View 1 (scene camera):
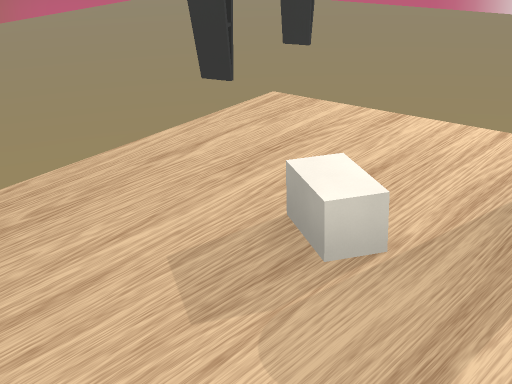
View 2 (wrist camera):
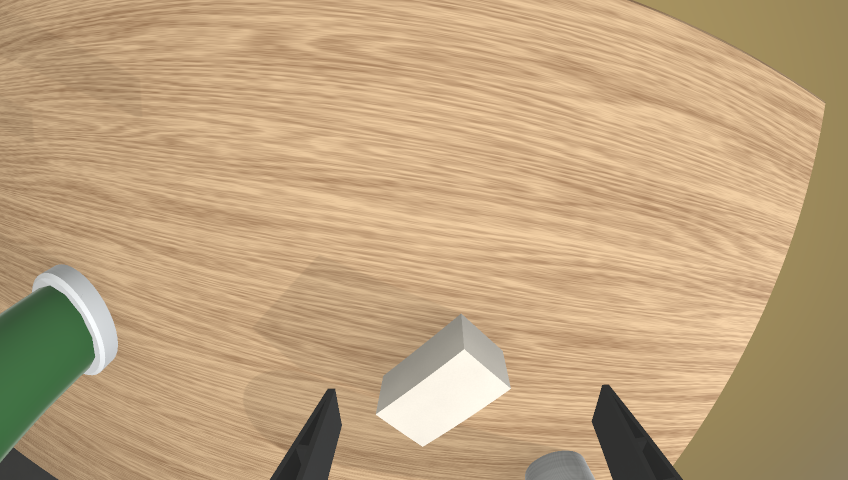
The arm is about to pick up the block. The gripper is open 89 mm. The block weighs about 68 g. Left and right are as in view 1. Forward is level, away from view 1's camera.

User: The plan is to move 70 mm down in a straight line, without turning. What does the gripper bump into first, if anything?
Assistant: Nothing
